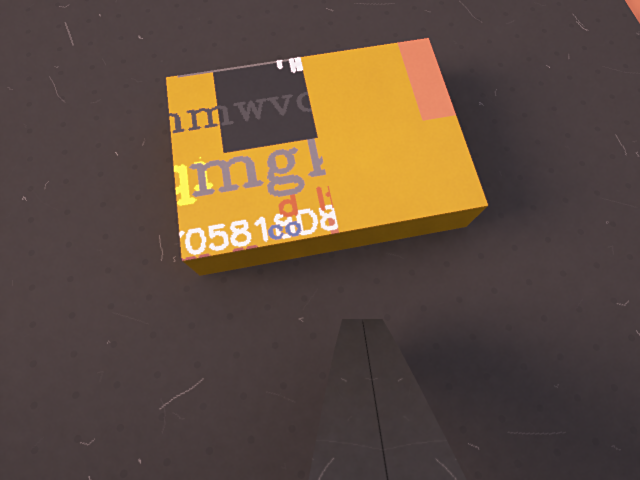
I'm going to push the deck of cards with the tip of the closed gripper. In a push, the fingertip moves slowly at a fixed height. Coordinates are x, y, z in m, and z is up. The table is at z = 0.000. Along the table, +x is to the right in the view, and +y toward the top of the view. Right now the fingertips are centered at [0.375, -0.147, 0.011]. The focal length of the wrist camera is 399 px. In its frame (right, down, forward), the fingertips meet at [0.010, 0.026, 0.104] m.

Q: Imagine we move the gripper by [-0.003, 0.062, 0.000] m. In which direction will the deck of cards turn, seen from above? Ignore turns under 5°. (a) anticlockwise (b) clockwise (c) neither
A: a

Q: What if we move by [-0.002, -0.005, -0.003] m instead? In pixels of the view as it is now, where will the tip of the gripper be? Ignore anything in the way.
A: [350, 359]
